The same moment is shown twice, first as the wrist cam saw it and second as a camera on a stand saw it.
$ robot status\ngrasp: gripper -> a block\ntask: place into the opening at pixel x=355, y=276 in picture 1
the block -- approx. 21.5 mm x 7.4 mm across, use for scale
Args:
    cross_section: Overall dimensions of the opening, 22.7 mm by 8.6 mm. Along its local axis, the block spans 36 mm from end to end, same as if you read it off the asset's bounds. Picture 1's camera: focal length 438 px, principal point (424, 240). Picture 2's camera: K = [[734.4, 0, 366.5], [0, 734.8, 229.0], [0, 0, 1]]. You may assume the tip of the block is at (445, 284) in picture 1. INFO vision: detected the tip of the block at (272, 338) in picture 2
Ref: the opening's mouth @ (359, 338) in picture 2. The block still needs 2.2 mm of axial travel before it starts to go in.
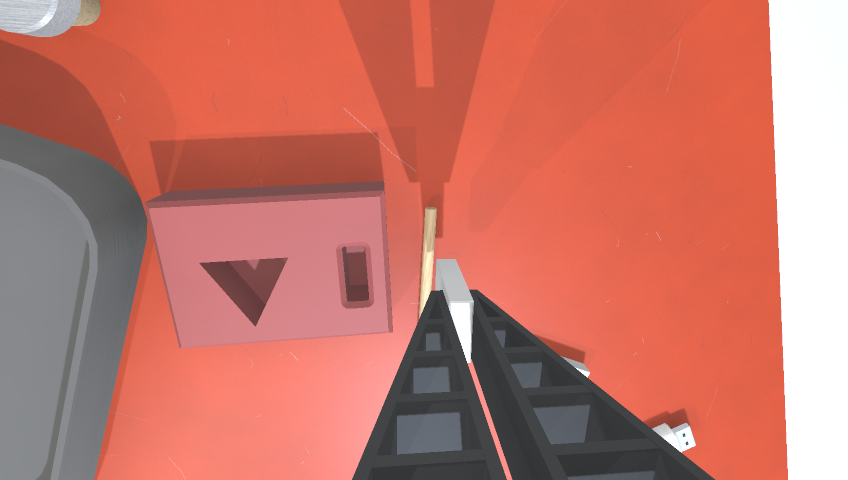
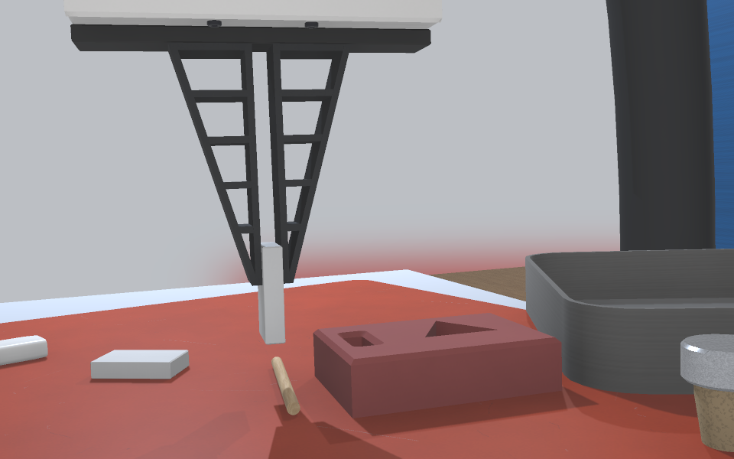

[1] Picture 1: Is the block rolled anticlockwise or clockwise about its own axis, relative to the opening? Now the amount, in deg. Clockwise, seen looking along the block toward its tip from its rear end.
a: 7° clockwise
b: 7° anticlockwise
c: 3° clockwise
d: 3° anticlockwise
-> c
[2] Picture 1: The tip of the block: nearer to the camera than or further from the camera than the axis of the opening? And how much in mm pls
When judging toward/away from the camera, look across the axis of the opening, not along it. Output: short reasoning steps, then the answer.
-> Picture 1: tip at (445, 284), opening at (355, 276)
Picture 2: tip at (272, 338), opening at (359, 338)
Let g be the gap along the axis, d the offset away from picture 1's camera, and s the offset to the right in picture 1
s ≈ 33.3 mm
In picture 1 it looks -1.0 mm out along the axis: 0.39 g + 0.89 d - 0.23 s = -1.0
In picture 2 it looks 1.2 mm out along the axis: 0.98 g + 0.21 d - 0.07 s = 1.2
Solving: g = 2.2 mm, d = 6.5 mm
Answer: further, 6.5 mm
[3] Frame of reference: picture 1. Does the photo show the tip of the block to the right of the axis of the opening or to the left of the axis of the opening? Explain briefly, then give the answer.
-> Tip at (445, 284), opening at (355, 276)
Gap along the axis ≈ 2.2 mm
Pushed straight in, it lands at (444, 282)
Its miss has a component of 87.4 px to the right
Scale that way ≈ 2.63 px/mm
Offset = 87.4 / 2.63 = 33.2 mm
Answer: right
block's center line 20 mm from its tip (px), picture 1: (452, 309)
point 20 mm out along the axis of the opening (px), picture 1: (352, 299)
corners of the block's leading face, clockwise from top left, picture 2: (260, 333), (277, 332), (284, 343), (266, 344)
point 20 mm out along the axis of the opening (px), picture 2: (358, 287)
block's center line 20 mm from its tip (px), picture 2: (270, 286)
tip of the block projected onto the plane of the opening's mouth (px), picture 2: (272, 344)
